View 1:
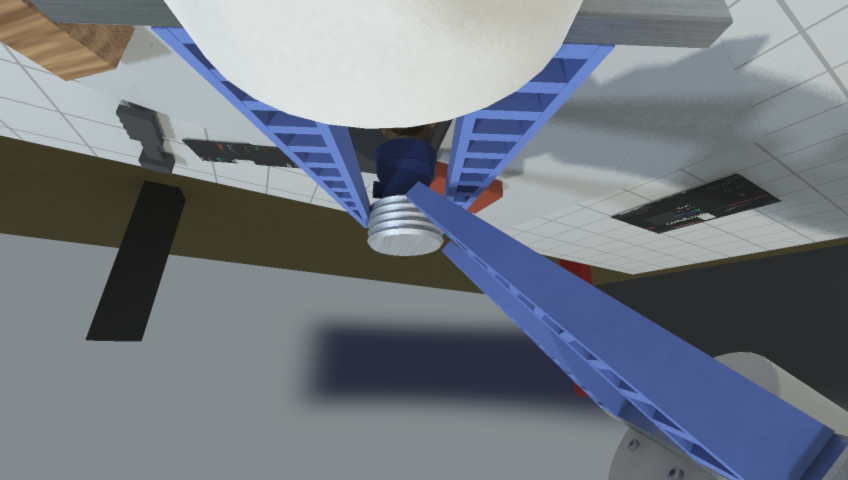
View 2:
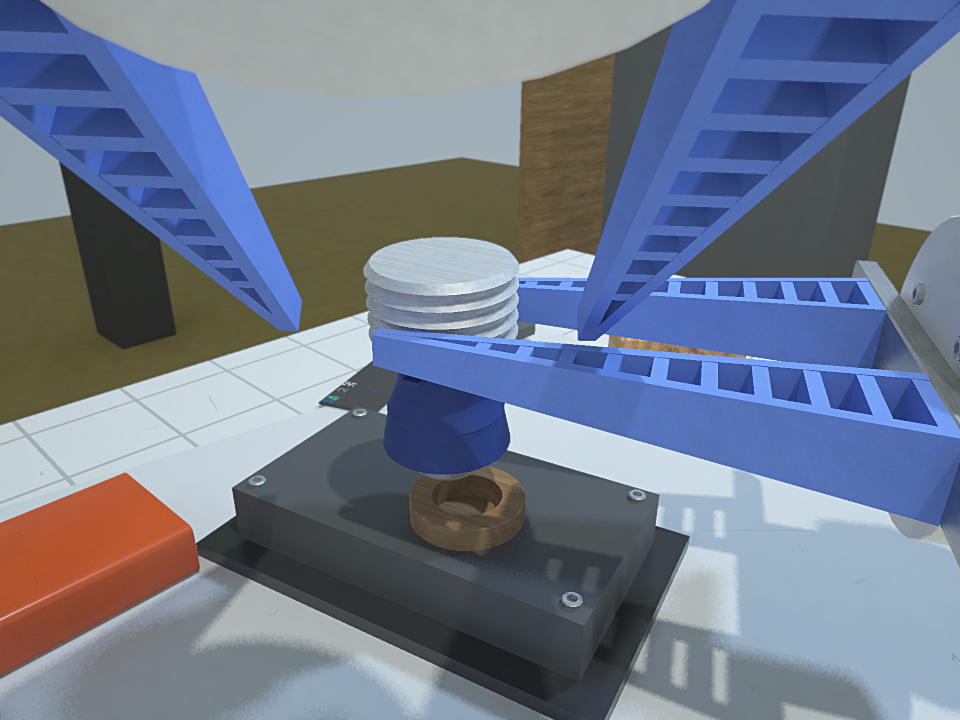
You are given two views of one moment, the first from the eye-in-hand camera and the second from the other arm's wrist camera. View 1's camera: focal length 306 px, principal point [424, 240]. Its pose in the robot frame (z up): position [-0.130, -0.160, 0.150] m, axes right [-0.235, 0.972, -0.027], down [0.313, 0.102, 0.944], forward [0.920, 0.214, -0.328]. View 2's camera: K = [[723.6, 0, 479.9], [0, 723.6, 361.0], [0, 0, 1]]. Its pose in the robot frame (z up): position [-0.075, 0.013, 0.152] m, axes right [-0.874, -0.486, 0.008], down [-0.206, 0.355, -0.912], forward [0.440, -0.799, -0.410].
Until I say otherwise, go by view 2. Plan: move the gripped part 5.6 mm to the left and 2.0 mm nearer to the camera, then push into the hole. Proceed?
No. That move goes the wrong way. Tilt the gripped part's tail end 3 deg further from the camera, pivoting on its tip. Move the gripped part 5.6 mm to the right and 2.0 mm nearer to the camera. Then slide it straight in.
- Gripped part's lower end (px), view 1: [405, 146]
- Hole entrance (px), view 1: [406, 124]
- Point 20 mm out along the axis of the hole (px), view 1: [404, 154]
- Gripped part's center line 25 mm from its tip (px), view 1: [405, 184]
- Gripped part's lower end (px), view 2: [447, 460]
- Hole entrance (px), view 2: [467, 494]
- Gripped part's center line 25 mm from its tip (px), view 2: [445, 384]
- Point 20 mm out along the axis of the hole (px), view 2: [467, 434]
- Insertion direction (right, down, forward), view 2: [-0.01, 0.91, 0.41]
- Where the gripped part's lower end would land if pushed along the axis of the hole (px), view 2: [448, 490]
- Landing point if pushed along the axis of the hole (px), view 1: [406, 131]

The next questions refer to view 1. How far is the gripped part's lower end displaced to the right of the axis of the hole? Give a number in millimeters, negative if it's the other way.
0.3

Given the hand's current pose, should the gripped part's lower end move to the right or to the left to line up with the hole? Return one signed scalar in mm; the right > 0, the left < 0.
-0.3
